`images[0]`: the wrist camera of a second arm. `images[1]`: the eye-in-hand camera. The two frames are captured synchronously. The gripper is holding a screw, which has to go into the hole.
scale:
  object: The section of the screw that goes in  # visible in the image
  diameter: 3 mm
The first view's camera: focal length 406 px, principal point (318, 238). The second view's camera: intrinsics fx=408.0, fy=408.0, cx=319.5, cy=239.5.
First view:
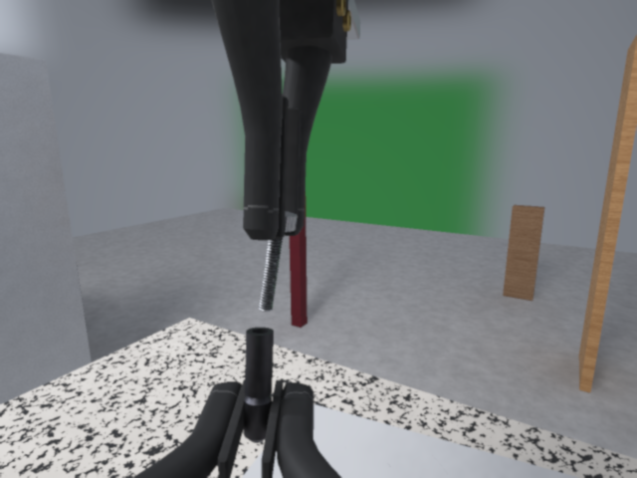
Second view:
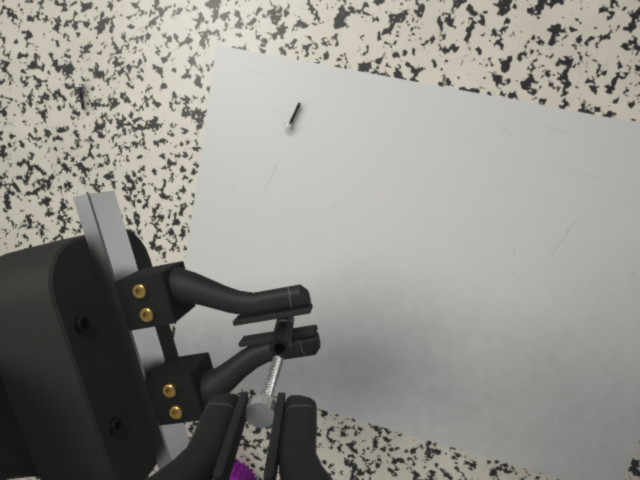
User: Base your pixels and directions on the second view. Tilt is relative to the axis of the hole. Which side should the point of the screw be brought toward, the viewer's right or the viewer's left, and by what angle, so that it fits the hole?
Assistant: The viewer's left, 4°

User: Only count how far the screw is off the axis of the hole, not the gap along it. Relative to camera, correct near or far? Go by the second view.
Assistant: Near

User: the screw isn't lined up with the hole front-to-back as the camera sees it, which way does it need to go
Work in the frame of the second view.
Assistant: forward, toward the camera

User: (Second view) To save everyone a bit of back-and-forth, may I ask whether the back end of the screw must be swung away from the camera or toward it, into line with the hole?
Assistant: Toward
